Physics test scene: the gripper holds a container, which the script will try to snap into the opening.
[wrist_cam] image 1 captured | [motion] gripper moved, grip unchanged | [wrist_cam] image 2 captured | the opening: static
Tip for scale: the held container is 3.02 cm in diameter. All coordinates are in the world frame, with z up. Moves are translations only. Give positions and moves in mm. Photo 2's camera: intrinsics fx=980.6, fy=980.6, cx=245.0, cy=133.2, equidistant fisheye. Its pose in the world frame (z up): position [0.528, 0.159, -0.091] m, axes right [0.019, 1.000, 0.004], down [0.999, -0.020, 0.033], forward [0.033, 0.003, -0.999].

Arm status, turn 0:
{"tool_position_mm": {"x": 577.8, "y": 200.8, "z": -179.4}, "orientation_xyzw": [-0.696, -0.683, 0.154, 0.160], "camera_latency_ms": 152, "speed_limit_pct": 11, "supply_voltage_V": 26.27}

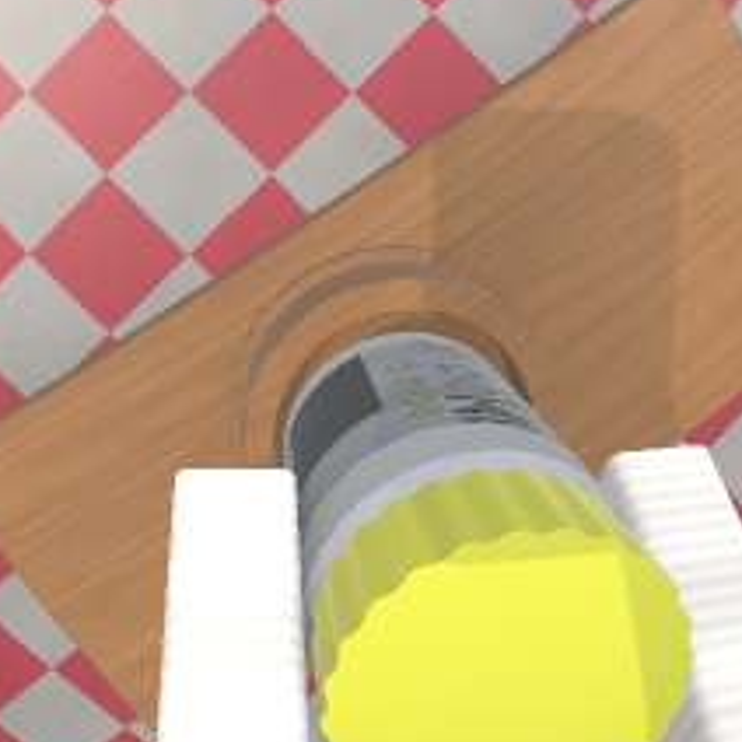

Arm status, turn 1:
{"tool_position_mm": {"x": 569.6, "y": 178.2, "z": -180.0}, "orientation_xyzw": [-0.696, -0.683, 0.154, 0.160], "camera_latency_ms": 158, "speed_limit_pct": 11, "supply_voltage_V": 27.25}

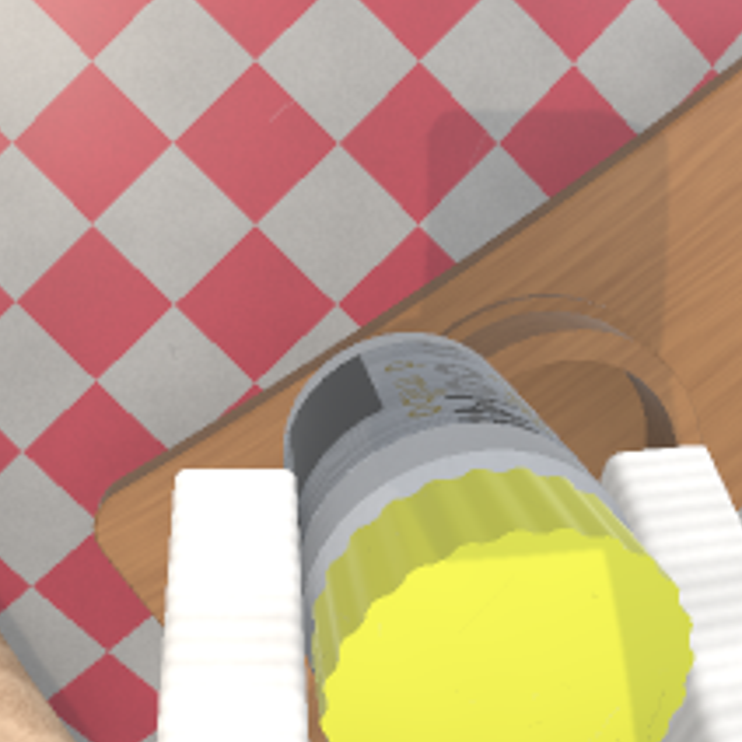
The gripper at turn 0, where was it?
{"x": 577.8, "y": 200.8, "z": -179.4}
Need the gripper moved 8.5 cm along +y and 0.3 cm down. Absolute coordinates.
{"x": 569.6, "y": 263.2, "z": -183.0}
